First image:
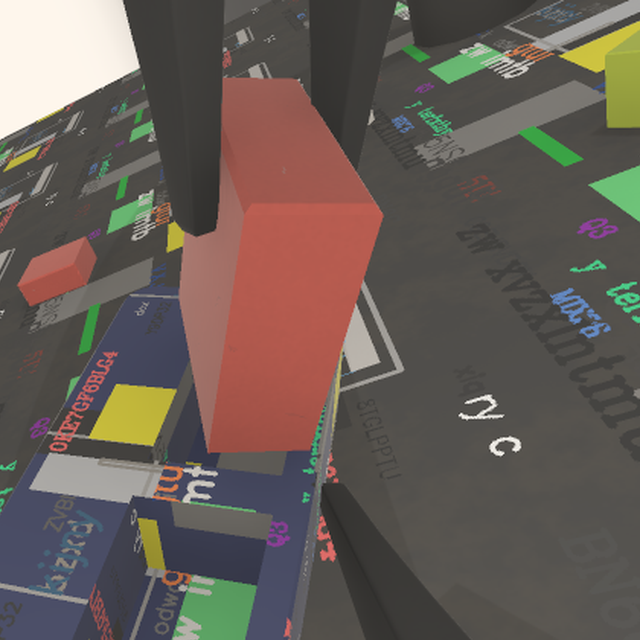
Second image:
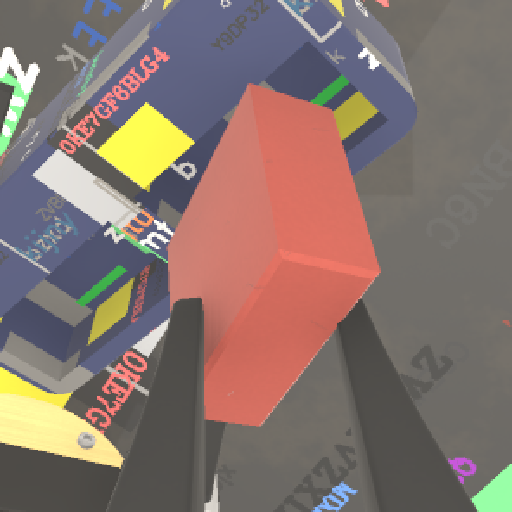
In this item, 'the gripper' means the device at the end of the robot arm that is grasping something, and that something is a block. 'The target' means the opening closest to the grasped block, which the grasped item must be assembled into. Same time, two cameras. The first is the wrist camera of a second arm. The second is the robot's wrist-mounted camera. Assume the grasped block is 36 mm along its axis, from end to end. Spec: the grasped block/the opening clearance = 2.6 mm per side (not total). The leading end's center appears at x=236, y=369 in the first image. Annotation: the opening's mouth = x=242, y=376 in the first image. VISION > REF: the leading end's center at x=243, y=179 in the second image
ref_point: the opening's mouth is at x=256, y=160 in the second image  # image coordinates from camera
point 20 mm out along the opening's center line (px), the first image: x=237, y=262
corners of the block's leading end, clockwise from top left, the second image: x=251, y=85, x=324, y=108, x=237, y=256, x=172, y=241
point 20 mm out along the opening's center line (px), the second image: x=254, y=233
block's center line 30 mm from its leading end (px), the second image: x=264, y=320
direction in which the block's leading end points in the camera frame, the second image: [-0.13, -0.71, 0.69]
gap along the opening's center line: 3.3 mm
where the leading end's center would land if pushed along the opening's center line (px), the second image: x=244, y=168
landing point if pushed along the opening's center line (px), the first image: x=237, y=386

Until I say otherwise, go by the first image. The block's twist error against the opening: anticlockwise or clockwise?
The twist error is anticlockwise.

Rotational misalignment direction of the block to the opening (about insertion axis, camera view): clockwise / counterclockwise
counterclockwise

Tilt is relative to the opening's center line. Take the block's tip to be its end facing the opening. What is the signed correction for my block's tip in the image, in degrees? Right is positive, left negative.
10°

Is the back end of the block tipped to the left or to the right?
right

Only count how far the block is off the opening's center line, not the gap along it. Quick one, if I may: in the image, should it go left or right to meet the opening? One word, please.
right

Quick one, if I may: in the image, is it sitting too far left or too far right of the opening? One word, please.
left

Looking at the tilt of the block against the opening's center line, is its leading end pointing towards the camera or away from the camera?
away

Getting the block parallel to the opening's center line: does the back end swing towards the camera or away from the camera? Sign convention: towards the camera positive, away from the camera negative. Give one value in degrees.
-2

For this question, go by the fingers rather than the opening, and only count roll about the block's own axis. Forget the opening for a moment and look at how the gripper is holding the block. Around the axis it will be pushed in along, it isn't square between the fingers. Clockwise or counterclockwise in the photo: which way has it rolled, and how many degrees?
clockwise, 28 degrees

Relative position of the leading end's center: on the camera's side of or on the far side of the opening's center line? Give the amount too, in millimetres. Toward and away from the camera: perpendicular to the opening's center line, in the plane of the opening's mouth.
camera's side, 2.5 mm
